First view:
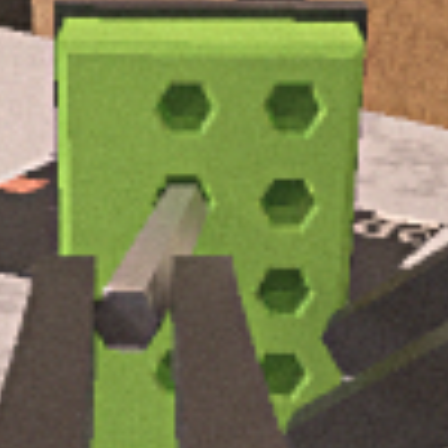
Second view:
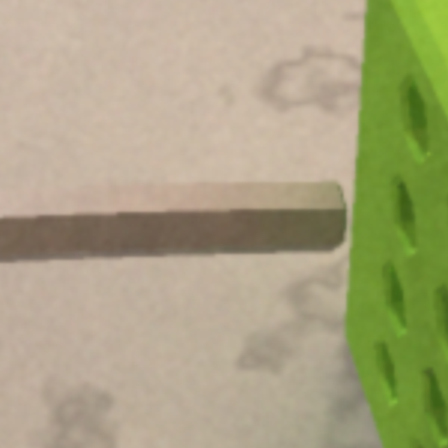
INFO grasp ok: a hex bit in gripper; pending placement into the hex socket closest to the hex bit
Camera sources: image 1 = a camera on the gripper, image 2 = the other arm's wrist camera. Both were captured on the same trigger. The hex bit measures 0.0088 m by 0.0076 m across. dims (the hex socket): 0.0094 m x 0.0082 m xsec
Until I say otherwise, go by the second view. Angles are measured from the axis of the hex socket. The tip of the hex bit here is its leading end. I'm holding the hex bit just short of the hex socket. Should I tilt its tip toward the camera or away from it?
Toward the camera.
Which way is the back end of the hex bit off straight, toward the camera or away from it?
Toward the camera, by 4°.
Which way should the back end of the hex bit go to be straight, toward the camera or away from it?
Away from the camera, by 4°.
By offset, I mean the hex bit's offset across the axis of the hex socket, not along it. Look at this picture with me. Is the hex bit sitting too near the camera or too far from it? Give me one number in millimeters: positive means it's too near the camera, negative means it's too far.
+1.2 mm
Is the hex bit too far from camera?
No
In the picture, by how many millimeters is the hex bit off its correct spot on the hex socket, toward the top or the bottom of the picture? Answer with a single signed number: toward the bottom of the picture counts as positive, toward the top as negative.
-1.1 mm
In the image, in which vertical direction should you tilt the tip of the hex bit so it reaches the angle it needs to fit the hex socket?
Up
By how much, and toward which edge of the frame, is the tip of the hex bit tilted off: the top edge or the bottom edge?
9° toward the bottom edge
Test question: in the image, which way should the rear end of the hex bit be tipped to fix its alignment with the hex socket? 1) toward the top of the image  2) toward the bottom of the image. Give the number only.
2
